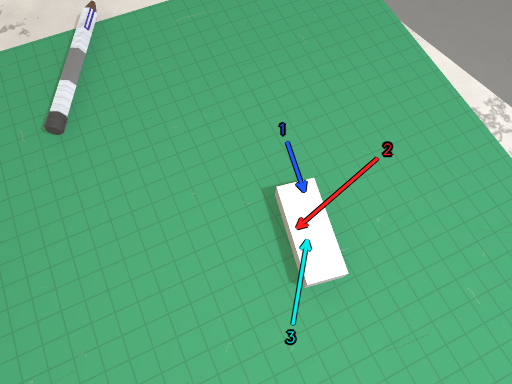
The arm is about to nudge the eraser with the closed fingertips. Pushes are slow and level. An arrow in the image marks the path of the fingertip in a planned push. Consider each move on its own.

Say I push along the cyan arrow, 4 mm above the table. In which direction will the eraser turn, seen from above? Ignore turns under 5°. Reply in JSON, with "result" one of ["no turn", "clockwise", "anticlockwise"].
{"result": "anticlockwise"}

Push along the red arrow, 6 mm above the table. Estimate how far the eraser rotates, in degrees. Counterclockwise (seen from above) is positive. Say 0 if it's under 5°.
39
